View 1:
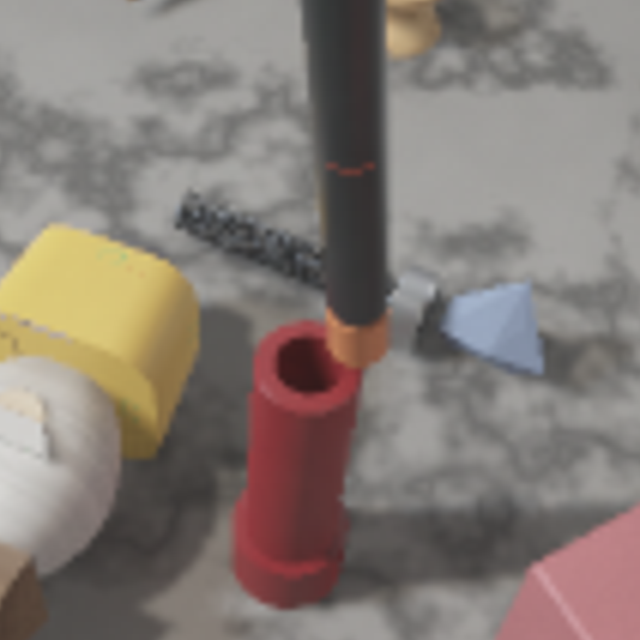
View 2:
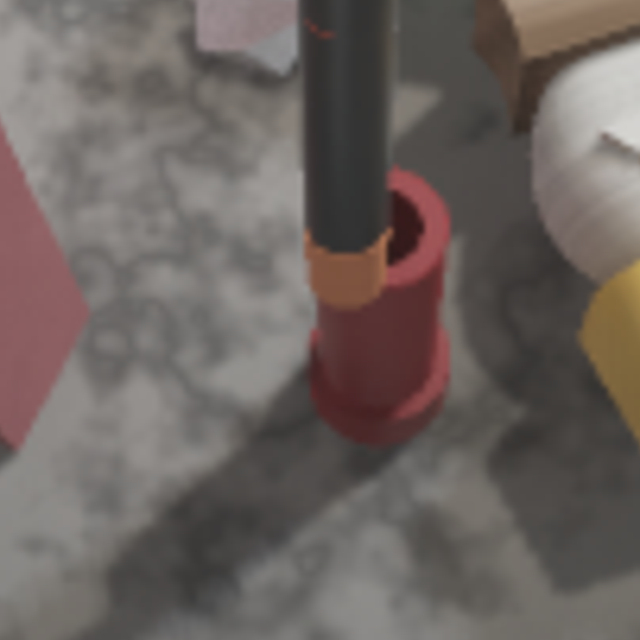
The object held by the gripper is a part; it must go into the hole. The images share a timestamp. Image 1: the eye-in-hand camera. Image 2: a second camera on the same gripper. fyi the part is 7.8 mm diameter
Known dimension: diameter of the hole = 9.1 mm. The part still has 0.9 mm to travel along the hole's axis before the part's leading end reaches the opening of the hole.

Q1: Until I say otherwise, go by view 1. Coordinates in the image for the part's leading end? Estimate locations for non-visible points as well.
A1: (359, 344)
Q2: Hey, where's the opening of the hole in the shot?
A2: (309, 364)
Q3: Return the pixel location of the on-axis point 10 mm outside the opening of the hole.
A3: (314, 319)
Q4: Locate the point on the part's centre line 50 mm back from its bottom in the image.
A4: (348, 103)
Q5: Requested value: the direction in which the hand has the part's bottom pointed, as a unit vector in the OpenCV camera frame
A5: [0.12, 0.39, 0.91]
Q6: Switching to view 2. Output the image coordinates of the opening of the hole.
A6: (378, 226)
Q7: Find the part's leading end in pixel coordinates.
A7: (346, 279)
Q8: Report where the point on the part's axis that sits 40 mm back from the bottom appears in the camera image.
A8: (347, 32)
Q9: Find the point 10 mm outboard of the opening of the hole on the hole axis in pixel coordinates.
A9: (378, 187)
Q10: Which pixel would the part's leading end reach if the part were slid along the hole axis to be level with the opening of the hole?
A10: (346, 282)
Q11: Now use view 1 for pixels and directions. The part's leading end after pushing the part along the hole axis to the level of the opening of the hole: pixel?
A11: (358, 348)
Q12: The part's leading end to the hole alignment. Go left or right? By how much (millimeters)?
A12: left, 6.0 mm
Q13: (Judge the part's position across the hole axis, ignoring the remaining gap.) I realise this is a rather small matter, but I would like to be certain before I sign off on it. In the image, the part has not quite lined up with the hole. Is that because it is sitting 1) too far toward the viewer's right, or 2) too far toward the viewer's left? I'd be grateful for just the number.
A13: 1
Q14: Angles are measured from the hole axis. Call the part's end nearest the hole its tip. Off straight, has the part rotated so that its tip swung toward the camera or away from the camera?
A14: Away from the camera
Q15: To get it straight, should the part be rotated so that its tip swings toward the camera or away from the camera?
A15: Toward the camera
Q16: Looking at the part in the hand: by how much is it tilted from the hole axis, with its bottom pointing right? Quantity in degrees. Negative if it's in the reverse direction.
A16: 6
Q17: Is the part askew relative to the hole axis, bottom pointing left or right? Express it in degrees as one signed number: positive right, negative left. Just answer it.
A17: 6
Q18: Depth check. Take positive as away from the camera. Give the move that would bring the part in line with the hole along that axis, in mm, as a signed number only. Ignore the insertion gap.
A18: -3.5
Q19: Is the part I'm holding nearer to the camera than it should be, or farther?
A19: It's farther than it should be.
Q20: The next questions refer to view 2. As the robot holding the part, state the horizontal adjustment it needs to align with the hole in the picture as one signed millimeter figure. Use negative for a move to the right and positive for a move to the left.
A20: -3.3 mm
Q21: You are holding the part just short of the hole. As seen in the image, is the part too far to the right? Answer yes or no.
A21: No
